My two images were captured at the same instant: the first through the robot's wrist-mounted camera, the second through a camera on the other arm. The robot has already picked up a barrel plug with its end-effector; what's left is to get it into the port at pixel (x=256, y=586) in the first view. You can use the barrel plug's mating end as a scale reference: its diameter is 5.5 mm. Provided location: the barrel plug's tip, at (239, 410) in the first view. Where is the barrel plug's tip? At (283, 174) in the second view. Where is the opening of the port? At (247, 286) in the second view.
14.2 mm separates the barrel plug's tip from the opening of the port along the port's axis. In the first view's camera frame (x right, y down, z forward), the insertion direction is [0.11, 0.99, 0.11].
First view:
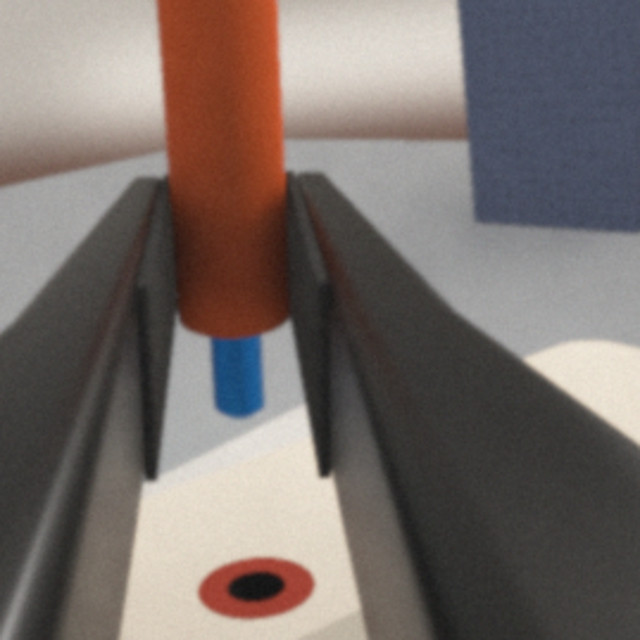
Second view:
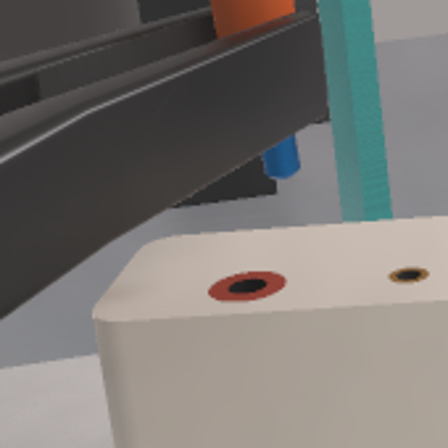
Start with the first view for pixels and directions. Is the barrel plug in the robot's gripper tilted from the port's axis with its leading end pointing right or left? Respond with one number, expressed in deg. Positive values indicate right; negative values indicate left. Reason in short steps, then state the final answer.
Leading end at (239, 410)
30 mm back along its center line: (224, 138)
If it were straight, that would be at (210, 133)
The difference has a component of 13.6 px right
At about 9.84 px/mm, that's 13.6 / 9.84 = 1.4 mm
Its back end leans asin(1.4 / 30) = 3° that way, so its leading end points left
Final answer: -3

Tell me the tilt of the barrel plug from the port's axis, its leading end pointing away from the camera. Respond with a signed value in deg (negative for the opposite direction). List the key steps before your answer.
If it were straight, the barrel plug would be seen about 69° from end-on
It's seen about 62° from end-on
Its back end leans 69 - 62 = 7° closer to the camera, so its leading end points farther from the camera
Final answer: 7

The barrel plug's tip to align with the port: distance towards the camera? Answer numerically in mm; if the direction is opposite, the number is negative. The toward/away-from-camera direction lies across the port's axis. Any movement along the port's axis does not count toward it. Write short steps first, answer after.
The first view: leading end at (239, 410), port at (256, 586)
The second view: leading end at (283, 174), port at (247, 286)
Let g be the gap along the axis, d the offset away from the first view's camera, and s the offset to the right in the first view
s ≈ 0.3 mm
In the first view it looks 17.5 mm out along the axis: 0.88 g + 0.48 d = 17.5
In the second view it looks 7.7 mm across the axis (right is positive): 0.71 d + 0.7 s = 7.7
Solving: g = 14.1 mm, d = 10.5 mm
Final answer: 10.5
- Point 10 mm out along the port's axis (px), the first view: (245, 490)
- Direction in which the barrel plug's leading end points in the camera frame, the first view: [0.06, 0.97, 0.24]
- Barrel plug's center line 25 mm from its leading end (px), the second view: (254, 16)
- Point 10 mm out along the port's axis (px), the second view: (238, 222)
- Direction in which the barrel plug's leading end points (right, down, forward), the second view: [0.15, 0.93, 0.33]
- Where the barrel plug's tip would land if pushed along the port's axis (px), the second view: (294, 261)
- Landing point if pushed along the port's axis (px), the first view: (253, 535)

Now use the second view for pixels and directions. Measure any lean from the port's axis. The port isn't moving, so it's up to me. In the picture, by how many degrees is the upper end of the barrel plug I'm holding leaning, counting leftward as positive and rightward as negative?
3°

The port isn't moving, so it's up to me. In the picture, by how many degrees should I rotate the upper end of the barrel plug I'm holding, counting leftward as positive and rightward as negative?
-3°

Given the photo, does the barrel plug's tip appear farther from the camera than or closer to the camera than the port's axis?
Farther
